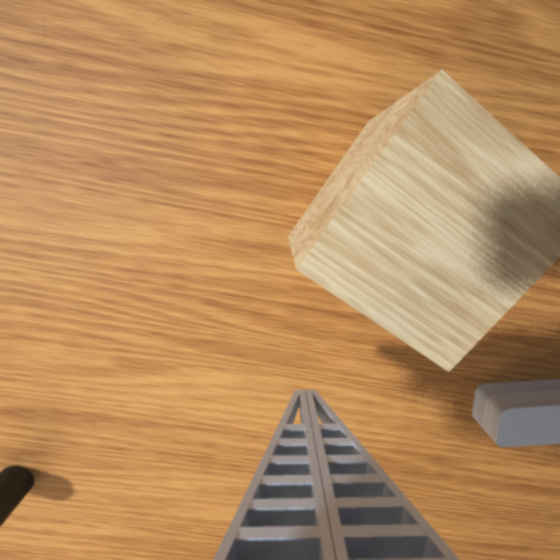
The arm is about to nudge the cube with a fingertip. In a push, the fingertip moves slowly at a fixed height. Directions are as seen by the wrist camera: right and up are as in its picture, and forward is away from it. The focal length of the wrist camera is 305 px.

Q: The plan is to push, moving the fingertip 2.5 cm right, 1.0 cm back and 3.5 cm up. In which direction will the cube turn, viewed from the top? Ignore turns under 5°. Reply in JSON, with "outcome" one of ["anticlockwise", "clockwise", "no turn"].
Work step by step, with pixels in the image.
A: The push goes from [305, 395] to [392, 288].
In the image, it goes mostly up.
The center of mass is at [402, 228]. Projected to the push's height, it's at [435, 239].
The push's line passes through the center of mass.
Pushing up, through the center of mass, slides it with almost no turn.
Answer: {"outcome": "no turn"}
